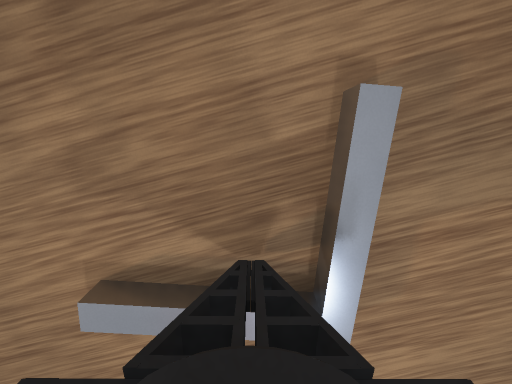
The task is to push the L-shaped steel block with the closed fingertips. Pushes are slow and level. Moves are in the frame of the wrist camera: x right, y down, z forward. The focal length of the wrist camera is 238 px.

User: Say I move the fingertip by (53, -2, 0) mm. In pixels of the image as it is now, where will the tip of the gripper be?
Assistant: (359, 261)

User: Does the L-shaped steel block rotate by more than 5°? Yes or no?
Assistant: No
